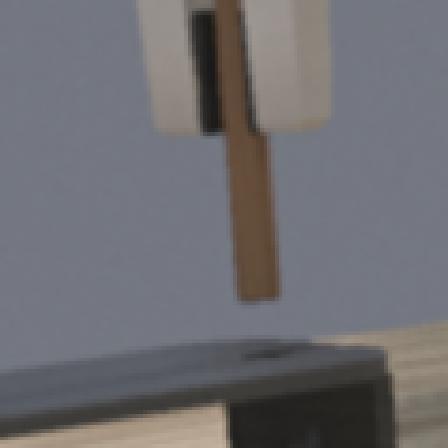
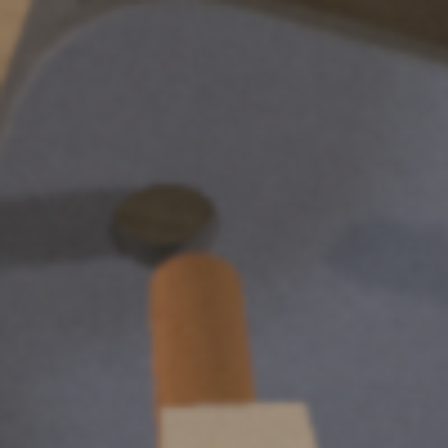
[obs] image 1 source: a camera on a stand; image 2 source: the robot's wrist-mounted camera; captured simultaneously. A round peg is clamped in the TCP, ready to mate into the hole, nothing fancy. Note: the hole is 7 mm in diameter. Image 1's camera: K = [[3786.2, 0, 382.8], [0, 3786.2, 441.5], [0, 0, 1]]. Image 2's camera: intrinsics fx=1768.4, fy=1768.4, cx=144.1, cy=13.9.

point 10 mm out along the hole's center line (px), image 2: (172, 329)
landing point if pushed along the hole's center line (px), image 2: (189, 215)
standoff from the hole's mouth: 7 mm
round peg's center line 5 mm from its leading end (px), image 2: (199, 340)
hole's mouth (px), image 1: (264, 354)

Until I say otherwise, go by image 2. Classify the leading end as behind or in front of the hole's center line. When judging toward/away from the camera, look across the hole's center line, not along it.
in front

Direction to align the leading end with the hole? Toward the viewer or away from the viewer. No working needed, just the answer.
away
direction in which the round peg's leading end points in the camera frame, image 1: [0.07, 0.99, 0.13]
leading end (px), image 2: (195, 286)
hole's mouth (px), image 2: (166, 228)
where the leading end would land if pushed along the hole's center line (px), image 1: (263, 356)
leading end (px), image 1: (259, 300)
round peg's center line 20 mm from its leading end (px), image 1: (247, 142)
